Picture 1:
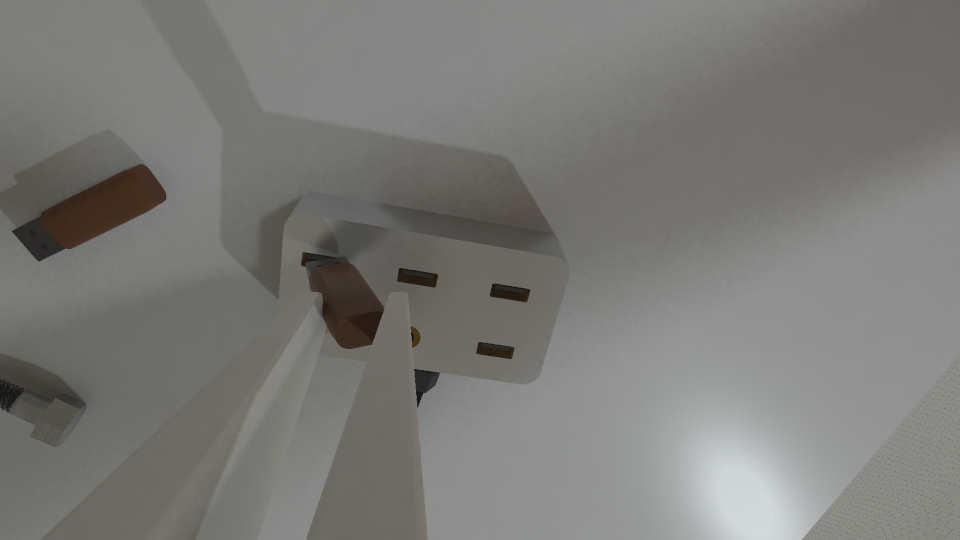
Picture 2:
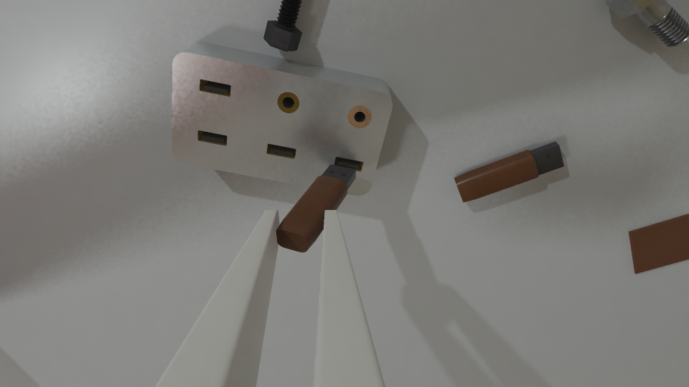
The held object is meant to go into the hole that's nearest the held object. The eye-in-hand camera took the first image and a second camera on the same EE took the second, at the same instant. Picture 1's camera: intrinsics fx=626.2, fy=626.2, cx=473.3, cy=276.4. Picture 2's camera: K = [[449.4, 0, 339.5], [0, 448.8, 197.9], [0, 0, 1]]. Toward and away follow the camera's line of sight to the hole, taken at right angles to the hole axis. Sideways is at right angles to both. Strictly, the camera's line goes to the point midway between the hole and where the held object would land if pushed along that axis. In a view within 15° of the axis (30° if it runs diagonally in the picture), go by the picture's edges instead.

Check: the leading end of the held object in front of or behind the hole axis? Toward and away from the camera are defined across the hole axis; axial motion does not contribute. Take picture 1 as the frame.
in front

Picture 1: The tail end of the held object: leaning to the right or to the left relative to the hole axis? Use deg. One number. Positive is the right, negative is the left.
16

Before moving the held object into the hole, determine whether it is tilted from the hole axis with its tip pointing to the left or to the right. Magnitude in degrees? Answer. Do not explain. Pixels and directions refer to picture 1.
16 degrees left

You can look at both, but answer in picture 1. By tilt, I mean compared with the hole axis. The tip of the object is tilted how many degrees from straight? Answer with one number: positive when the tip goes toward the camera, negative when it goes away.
-15°

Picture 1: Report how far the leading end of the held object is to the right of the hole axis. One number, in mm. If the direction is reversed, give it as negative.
1.7

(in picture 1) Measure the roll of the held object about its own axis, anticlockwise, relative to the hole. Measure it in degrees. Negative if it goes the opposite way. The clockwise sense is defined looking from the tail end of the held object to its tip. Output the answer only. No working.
11

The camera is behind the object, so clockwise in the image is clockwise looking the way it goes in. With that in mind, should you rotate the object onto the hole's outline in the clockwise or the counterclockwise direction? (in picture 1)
Rotate it in the clockwise direction.
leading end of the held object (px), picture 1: (326, 266)
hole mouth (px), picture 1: (321, 262)
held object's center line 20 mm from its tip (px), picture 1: (339, 288)
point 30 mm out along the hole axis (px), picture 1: (300, 310)
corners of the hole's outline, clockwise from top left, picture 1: (301, 251), (342, 258), (341, 272), (300, 266)
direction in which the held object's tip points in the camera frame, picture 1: [-0.38, -0.33, 0.86]
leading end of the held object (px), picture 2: (343, 171)
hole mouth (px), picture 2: (348, 164)
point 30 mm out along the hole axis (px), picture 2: (347, 199)
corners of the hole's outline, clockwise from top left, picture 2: (335, 156), (363, 162), (361, 171), (333, 166)
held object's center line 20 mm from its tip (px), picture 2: (324, 196)
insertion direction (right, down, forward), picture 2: [0.03, -0.51, 0.86]
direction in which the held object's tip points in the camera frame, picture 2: [0.38, -0.56, 0.74]
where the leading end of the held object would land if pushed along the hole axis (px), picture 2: (343, 166)
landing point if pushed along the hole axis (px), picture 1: (329, 259)
